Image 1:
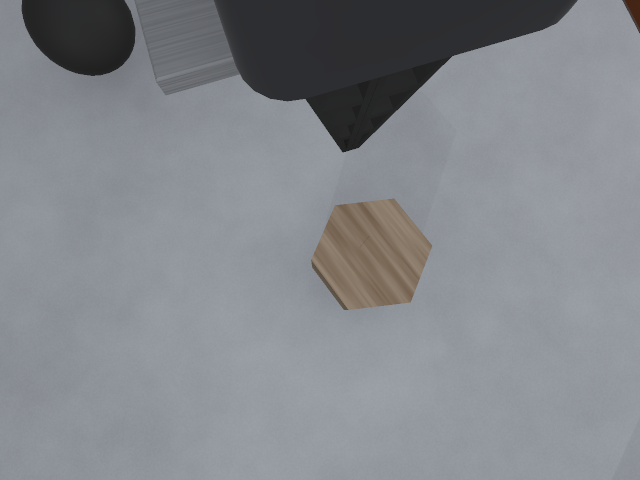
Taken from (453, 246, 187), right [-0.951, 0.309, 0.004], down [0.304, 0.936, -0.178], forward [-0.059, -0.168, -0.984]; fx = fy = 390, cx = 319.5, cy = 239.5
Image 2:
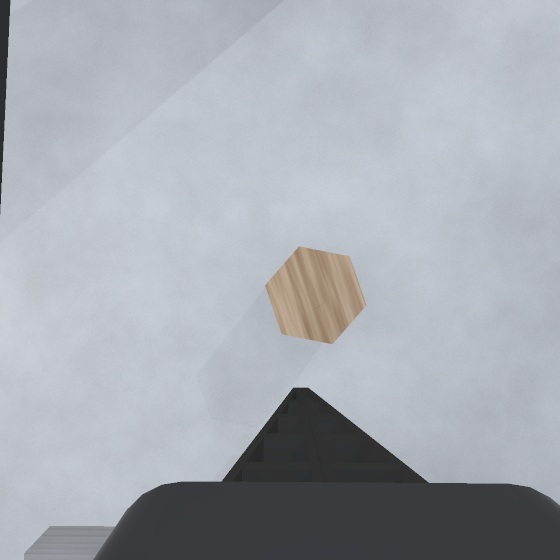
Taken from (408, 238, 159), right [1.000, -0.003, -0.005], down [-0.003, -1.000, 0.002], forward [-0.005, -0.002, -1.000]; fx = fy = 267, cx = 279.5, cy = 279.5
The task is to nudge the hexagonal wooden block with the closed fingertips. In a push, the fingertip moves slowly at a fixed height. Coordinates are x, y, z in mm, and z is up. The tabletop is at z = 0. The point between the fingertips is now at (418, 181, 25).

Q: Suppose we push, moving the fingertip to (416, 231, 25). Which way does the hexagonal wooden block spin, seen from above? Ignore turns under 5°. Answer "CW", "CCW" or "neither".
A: CW

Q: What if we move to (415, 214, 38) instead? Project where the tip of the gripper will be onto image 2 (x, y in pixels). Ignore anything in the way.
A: (297, 332)

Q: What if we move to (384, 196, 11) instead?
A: (238, 355)

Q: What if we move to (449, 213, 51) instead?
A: (384, 340)

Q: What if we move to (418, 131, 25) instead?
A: (301, 492)

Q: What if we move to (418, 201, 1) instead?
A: (297, 342)
